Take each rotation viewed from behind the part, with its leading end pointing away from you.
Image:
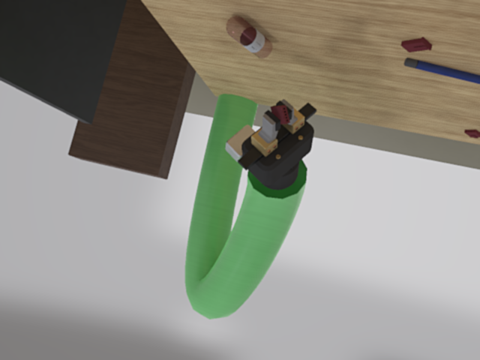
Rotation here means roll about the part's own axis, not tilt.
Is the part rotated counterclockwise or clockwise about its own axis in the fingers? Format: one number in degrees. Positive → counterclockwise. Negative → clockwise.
+20
